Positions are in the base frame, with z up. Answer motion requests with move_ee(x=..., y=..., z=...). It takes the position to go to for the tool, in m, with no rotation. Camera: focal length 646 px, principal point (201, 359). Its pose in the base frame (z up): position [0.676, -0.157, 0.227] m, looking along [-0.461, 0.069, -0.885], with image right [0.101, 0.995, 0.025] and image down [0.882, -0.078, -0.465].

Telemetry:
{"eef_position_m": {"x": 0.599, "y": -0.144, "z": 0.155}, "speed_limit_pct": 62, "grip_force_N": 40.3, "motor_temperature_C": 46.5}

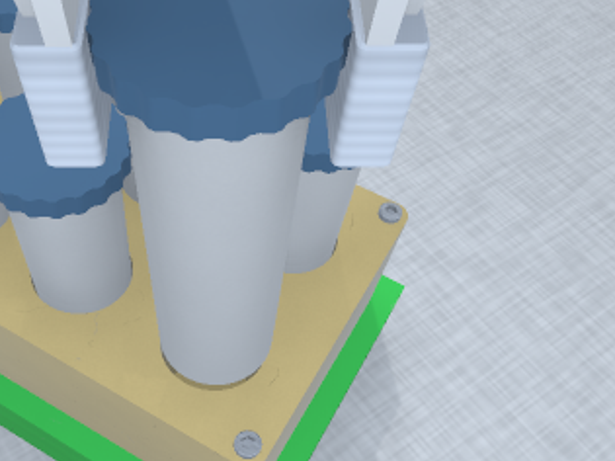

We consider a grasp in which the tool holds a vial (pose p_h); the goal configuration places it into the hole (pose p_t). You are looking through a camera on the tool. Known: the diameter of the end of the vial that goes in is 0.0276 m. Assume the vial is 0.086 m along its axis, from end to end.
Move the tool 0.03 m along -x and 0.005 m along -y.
move_ee(x=0.569, y=-0.149, z=0.155)
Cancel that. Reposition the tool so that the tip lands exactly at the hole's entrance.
move_ee(x=0.594, y=-0.144, z=0.143)
